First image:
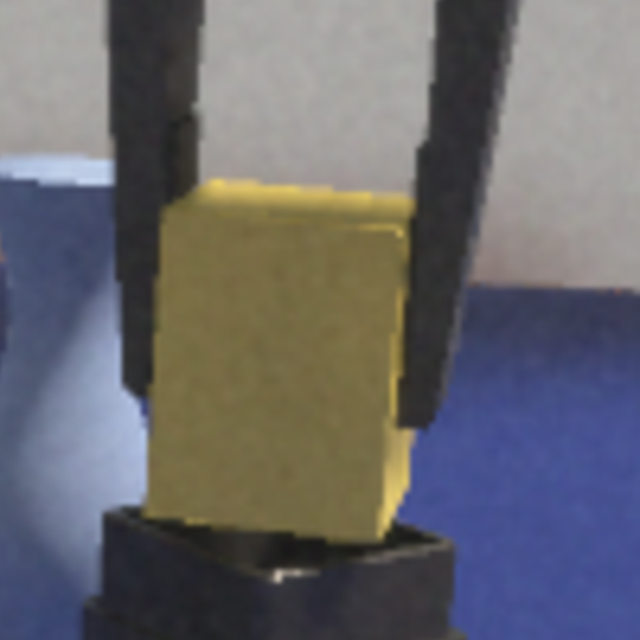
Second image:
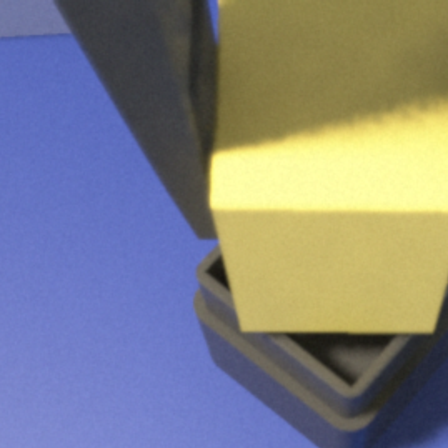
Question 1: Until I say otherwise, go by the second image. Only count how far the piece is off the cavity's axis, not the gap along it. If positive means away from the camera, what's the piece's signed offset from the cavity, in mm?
+1 mm
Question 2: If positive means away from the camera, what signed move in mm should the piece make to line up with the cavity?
-1 mm
